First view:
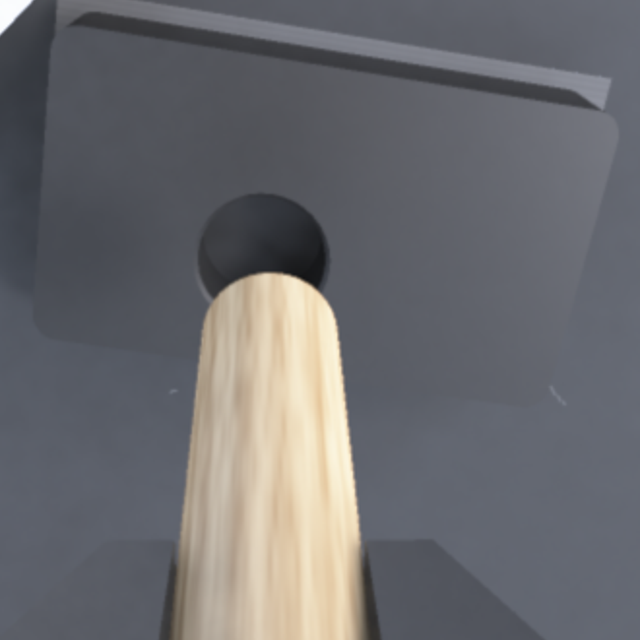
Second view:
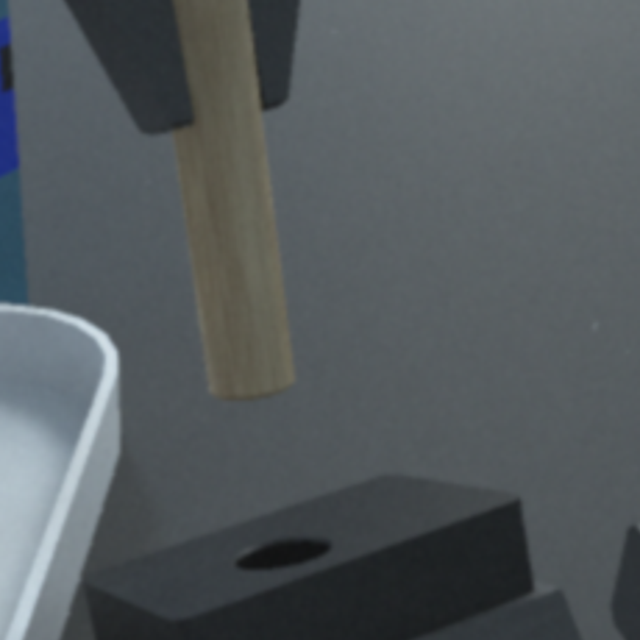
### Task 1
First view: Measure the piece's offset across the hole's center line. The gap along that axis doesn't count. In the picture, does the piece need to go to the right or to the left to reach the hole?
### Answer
It needs to go to the left.
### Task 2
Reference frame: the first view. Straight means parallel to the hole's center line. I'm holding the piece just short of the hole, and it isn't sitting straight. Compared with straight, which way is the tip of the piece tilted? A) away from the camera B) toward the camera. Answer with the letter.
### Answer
B
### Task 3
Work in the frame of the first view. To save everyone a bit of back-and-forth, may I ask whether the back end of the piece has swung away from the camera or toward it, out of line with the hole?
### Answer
Away
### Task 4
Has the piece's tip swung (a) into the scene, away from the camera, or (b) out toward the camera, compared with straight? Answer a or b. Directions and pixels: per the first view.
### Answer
b
